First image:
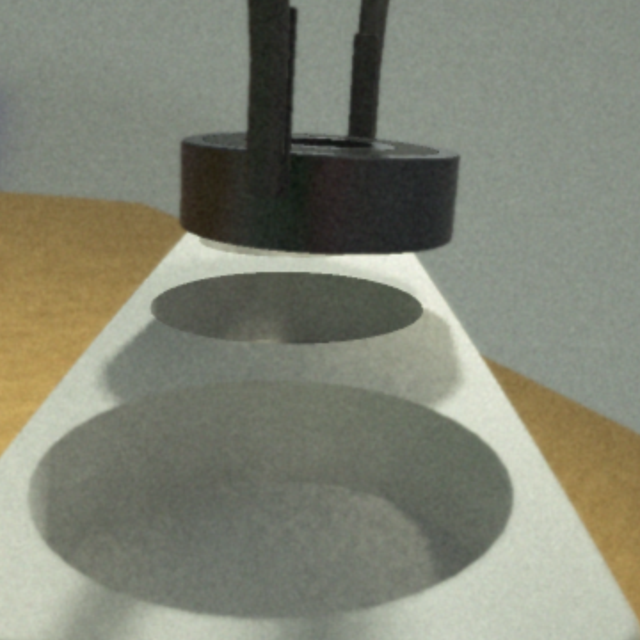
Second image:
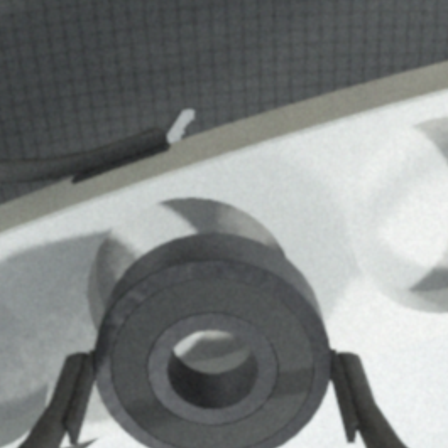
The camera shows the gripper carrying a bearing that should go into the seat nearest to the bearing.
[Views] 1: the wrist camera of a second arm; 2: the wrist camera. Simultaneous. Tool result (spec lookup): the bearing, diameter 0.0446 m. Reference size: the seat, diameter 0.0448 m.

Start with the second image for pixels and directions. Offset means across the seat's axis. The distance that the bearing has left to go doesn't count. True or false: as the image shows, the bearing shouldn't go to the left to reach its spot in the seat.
False
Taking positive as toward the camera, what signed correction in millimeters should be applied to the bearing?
+3 mm
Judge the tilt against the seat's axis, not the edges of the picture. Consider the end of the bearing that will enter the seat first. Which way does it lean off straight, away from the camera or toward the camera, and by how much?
Toward the camera, 2.3°
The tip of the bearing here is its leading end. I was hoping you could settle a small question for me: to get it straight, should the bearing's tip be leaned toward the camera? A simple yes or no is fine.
No
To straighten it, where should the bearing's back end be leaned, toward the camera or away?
It should be leaned toward the camera.
